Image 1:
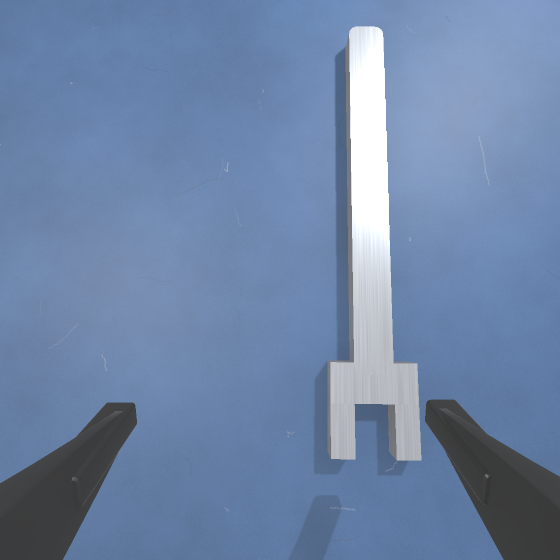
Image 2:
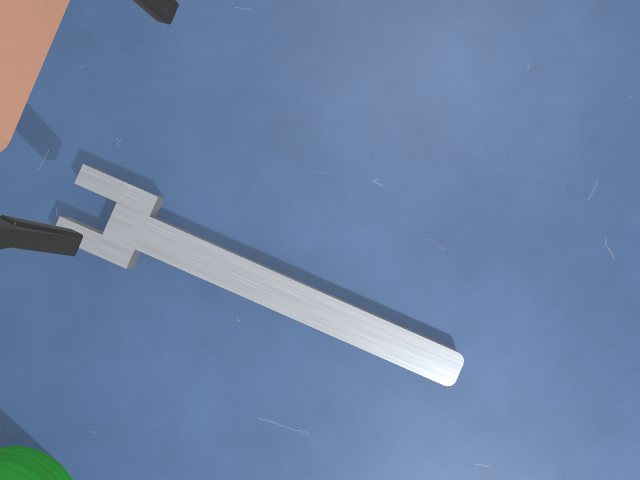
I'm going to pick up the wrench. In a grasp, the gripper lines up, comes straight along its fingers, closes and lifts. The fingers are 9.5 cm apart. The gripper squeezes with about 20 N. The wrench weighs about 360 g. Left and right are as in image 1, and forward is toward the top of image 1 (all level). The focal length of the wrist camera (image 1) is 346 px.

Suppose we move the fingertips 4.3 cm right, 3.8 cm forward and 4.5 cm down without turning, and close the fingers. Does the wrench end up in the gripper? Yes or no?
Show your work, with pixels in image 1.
Open fingertips: [271, 308] and [470, 306]
Their height above the table: 0.6 cm
Way in: clear.
The fingers overlap it by 0.6 cm from their tips.
Width at the pads: 1.7 cm
Once gripped, the pads press on it head-on.
Weight: about 360 g
Center of mass: [368, 244]
The pads can hold that.
Answer: Yes

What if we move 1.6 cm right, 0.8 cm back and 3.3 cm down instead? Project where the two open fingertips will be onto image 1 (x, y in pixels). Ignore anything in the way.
[205, 416] and [432, 414]

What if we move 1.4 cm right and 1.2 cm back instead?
[177, 450] and [469, 448]

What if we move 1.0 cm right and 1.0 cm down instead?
[177, 407] and [442, 404]

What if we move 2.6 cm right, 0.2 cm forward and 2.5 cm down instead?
[227, 393] and [464, 391]

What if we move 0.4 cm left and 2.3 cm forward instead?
[130, 343] and [410, 341]
